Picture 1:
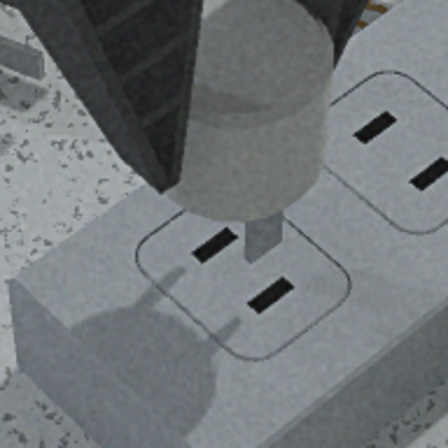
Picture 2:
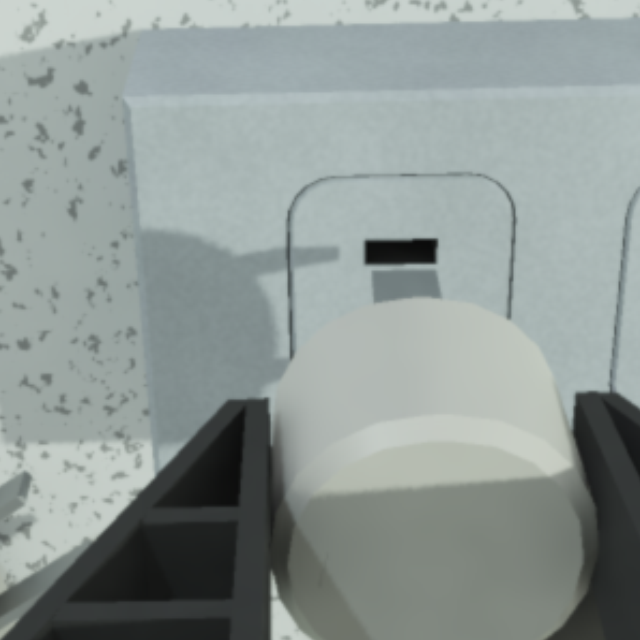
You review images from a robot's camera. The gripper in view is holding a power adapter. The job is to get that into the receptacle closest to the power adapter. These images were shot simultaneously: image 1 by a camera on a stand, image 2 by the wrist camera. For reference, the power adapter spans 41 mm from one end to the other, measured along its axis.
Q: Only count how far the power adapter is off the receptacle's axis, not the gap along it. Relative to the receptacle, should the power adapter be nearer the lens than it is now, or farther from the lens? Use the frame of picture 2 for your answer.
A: Farther
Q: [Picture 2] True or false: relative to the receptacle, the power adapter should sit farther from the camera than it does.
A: True
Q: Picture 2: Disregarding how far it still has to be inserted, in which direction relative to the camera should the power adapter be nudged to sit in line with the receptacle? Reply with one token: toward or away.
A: away
